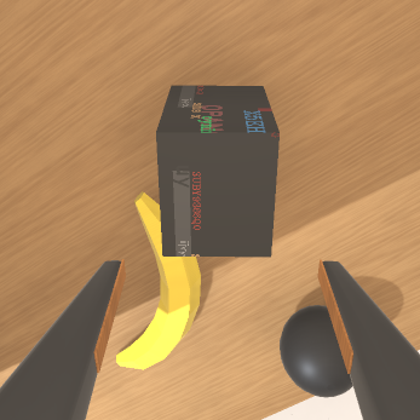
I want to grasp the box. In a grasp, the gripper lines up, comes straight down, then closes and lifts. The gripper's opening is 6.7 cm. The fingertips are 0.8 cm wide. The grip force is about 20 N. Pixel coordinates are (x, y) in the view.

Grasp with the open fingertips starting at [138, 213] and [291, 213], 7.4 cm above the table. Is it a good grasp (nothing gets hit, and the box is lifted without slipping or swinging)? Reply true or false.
false
